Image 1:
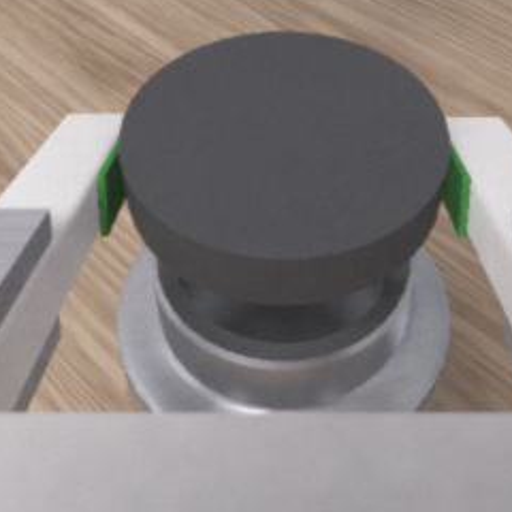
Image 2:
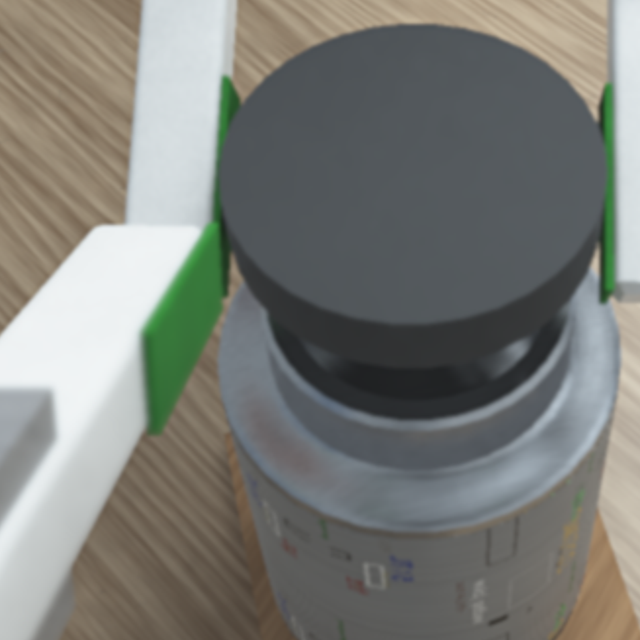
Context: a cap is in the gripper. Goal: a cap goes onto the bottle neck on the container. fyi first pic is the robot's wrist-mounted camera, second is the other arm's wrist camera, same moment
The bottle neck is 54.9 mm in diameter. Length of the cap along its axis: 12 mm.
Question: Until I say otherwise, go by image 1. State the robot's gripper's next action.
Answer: It's lined up and straight, so slide it straight on.
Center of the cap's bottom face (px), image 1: (284, 175)
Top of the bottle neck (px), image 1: (284, 248)
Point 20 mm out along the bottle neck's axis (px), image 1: (284, 182)
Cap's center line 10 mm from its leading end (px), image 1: (284, 136)
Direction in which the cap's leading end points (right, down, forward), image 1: [-0.02, 0.75, 0.66]
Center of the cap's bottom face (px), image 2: (416, 209)
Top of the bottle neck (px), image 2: (419, 286)
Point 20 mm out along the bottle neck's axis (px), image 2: (416, 216)
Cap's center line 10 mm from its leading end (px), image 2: (414, 170)
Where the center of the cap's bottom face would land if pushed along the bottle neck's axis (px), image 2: (419, 287)
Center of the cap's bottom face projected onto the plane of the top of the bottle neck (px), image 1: (284, 247)
